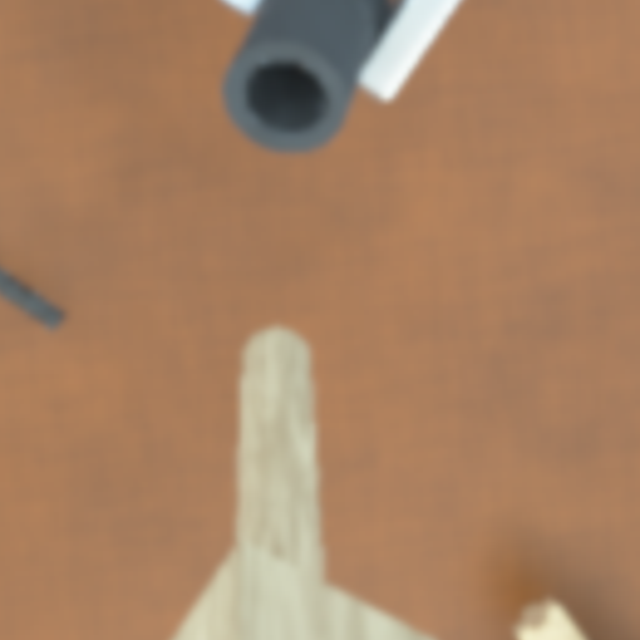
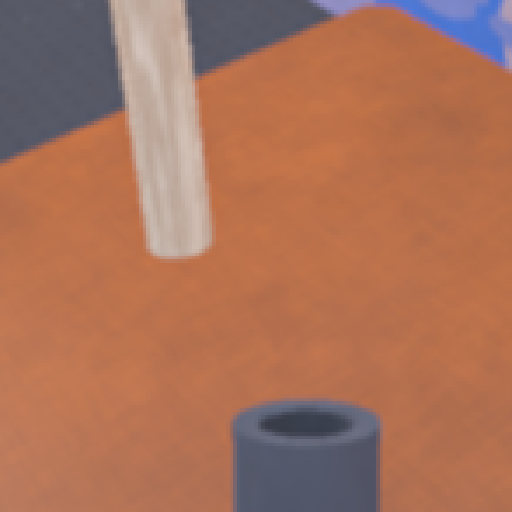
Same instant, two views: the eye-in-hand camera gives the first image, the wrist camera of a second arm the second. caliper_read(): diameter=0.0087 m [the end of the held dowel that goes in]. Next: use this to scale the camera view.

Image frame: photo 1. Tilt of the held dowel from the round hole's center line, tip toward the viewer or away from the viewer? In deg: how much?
17° away

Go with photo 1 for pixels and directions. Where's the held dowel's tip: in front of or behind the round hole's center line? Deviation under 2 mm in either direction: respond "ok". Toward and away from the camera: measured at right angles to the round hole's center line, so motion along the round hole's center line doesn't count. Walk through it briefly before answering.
Photo 1: tip at (276, 359), round hole at (284, 98)
Photo 2: tip at (181, 242), round hole at (306, 420)
Let g be the gap along the axis, d the offset away from photo 1's camera, and s the offset to the right in photo 1
s ≈ 11.4 mm
In photo 1 it looks 31.3 mm out along the axis: 0.54 g + 0.84 d - 0.05 s = 31.3
In photo 2 it looks 23.5 mm out along the axis: 0.95 g + 0.3 d - 0.06 s = 23.5
Solving: g = 16.9 mm, d = 27.1 mm
Final answer: Behind

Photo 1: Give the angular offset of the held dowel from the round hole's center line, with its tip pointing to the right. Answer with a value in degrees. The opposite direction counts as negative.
-8

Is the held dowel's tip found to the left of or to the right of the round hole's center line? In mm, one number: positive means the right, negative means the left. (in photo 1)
+11.4
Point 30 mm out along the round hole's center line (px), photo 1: (226, 228)
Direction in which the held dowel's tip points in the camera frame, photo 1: [-0.02, -0.25, 0.97]
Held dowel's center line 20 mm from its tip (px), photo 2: (161, 103)
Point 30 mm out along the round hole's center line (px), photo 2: (306, 159)
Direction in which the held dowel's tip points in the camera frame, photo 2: [0.08, 0.91, 0.40]
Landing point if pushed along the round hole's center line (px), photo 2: (182, 365)
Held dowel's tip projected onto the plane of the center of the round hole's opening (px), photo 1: (303, 281)

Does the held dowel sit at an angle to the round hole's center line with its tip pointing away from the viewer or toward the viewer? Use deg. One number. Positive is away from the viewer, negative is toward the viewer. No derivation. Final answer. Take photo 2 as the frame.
+18
